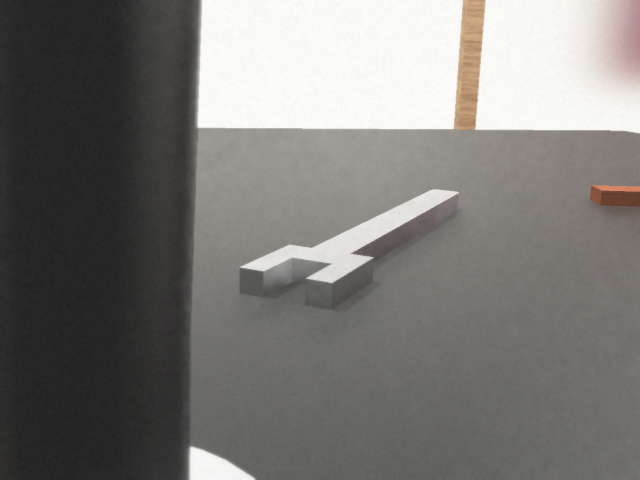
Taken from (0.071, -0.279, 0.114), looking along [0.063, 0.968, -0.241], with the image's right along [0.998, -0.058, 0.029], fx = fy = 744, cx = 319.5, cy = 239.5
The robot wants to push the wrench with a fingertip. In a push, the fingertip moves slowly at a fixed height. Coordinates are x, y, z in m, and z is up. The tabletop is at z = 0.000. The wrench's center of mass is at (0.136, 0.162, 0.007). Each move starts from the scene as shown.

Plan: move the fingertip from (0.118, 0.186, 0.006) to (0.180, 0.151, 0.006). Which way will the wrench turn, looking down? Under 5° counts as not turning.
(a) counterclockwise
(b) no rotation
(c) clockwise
c

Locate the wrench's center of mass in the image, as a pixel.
(378, 236)

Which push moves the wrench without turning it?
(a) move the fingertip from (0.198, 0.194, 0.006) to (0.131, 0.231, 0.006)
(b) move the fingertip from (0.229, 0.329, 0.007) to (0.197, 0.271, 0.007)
(b)

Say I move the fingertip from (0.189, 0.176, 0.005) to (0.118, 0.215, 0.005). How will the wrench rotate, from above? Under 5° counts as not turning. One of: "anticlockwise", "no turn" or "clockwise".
anticlockwise

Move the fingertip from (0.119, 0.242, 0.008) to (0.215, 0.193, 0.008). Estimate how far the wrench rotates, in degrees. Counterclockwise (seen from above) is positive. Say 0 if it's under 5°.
-29

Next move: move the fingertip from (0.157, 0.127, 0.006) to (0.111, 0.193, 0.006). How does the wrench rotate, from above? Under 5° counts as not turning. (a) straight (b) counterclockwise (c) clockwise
c

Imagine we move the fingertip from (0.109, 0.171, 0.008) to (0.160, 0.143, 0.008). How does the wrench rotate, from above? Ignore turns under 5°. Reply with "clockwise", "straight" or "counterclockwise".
counterclockwise

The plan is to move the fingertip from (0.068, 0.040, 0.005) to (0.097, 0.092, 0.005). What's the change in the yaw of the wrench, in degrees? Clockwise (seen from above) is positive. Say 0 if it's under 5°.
0
